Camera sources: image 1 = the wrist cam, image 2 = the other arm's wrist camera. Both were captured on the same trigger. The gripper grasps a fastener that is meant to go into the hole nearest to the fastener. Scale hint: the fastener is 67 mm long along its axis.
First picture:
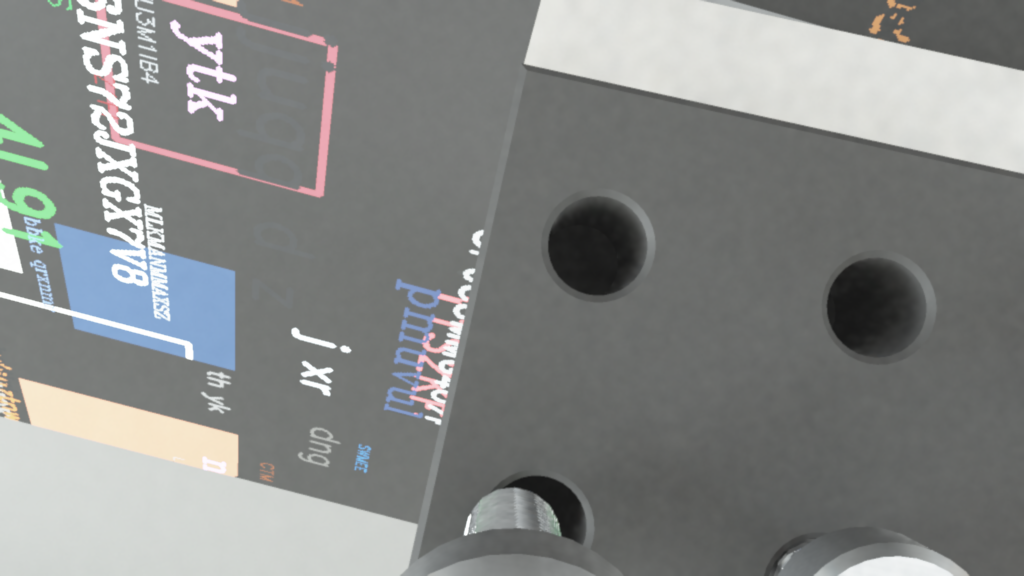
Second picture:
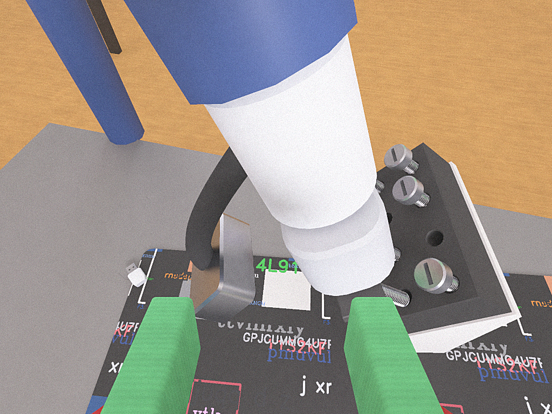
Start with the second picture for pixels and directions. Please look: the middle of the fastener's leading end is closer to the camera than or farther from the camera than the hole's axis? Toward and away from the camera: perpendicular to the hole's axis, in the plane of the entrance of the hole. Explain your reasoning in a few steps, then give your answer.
Tip at [403, 299], hole at [403, 296]
Gap along the axis ≈ 3.1 mm
Pushed straight in, it lands at [405, 300]
Its miss has a component of 2.7 px closer to the camera
Scale that way ≈ 1.15 px/mm
Offset = 2.7 / 1.15 = 2.3 mm
=> closer

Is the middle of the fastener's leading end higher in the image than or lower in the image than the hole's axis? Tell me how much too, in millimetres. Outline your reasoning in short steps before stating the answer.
Tip at [403, 299], hole at [403, 296]
Gap along the axis ≈ 3.1 mm
Pushed straight in, it lands at [405, 300]
Its miss has a component of 2.7 px down in the image
Scale that way ≈ 1.27 px/mm
Offset = 2.7 / 1.27 = 2.1 mm
=> lower, 2.1 mm
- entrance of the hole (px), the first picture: [536, 527]
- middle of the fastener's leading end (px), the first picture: [511, 533]
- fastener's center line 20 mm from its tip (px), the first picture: [511, 569]
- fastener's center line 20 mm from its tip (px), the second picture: [387, 293]
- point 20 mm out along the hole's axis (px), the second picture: [388, 291]
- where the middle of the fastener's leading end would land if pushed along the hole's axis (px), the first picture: [511, 528]

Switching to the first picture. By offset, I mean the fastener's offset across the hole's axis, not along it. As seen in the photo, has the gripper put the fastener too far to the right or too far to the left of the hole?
It has put it too far to the left.

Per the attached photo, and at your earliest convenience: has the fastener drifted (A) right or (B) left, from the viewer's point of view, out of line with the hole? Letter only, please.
B
